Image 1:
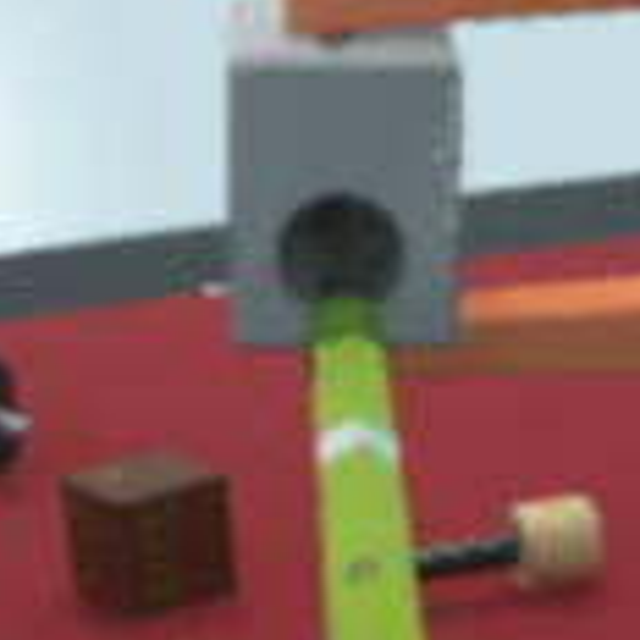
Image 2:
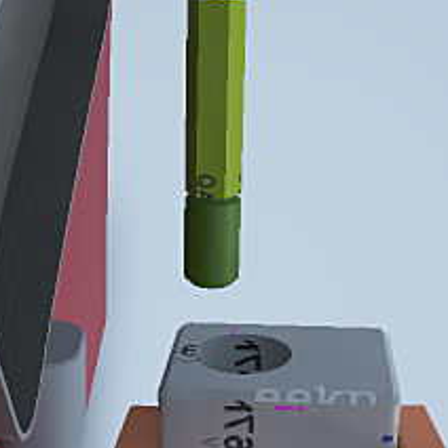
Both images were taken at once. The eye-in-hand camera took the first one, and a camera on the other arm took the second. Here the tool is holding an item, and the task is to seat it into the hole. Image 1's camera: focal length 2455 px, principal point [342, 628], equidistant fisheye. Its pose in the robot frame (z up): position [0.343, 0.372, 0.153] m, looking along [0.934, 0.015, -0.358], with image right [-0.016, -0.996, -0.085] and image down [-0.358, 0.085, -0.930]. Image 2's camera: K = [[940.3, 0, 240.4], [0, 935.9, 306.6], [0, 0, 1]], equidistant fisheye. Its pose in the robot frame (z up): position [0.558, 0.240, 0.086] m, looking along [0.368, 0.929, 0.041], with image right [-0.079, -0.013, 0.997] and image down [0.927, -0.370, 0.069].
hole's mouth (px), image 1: [340, 256]
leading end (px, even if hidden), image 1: [343, 328]
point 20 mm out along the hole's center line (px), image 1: [344, 309]
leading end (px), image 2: [211, 281]
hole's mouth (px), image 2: [243, 353]
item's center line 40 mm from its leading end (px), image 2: [216, 13]
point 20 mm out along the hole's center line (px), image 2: [243, 229]
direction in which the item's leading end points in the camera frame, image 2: [-0.03, 0.93, 0.38]
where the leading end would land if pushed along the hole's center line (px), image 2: [212, 352]
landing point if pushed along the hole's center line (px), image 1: [341, 296]
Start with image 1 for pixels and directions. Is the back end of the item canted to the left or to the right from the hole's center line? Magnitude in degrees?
0°
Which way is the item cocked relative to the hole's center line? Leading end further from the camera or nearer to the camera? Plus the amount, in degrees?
further, 1°
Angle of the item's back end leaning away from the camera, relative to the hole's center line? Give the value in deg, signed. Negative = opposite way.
-1
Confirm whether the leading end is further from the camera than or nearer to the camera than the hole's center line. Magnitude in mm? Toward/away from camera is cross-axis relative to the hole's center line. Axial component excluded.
further, 4.8 mm
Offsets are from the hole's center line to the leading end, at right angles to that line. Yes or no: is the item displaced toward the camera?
No
